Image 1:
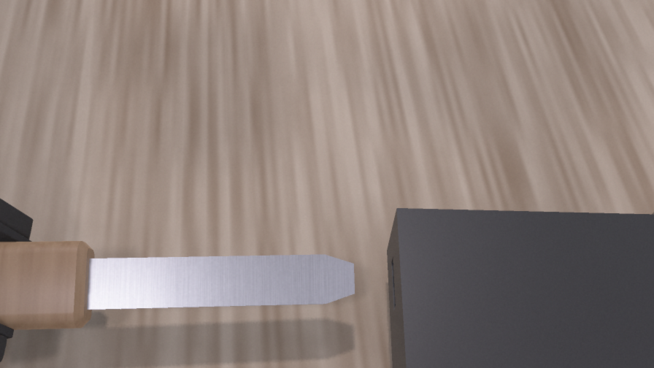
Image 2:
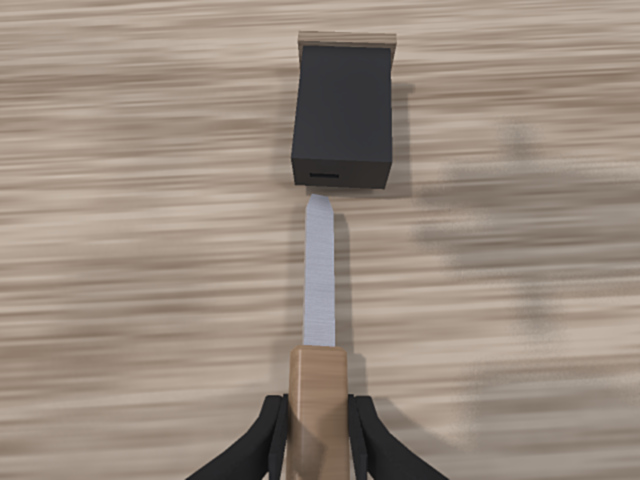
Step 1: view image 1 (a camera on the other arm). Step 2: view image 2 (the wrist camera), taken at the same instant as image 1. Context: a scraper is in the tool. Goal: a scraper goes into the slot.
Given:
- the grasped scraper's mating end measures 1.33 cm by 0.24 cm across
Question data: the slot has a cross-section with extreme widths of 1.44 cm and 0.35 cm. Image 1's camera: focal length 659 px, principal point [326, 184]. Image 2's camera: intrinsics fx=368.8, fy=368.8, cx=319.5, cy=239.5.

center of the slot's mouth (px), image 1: [393, 283]
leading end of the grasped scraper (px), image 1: [354, 278]
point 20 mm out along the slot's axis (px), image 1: [319, 281]
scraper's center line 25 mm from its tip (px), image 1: [262, 280]
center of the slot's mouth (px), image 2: [324, 175]
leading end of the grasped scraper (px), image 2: [319, 195]
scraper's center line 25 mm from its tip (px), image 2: [319, 243]
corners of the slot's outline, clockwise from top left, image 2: [309, 173], [339, 174], [339, 178], [309, 177]
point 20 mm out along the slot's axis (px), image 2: [322, 212]
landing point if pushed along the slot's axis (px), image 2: [320, 177]
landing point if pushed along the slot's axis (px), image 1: [392, 279]

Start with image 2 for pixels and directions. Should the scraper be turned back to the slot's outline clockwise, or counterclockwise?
counterclockwise

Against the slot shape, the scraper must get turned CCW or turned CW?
CCW

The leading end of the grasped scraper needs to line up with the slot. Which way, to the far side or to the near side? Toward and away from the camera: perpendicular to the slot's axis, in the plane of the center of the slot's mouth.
near side

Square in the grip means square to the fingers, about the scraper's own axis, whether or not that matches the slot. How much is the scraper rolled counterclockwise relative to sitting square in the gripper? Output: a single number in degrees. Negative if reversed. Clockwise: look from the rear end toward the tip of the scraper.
-20

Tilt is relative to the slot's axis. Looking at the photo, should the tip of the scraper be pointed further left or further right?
It should be pointed further right.

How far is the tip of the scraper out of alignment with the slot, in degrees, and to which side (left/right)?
3 degrees, left

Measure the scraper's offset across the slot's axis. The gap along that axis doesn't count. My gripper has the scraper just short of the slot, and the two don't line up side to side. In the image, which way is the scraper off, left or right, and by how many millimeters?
Left, 2 mm

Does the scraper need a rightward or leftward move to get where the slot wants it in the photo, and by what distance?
Rightward, 2 mm

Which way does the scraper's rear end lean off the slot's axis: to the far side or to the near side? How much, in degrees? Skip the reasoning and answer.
1° to the near side

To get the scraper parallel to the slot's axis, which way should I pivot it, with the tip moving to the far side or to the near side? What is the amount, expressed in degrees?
1° to the near side

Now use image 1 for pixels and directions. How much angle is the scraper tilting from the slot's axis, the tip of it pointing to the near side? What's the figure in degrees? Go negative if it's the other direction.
-3

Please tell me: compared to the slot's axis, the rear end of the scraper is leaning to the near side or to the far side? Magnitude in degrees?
3° to the near side
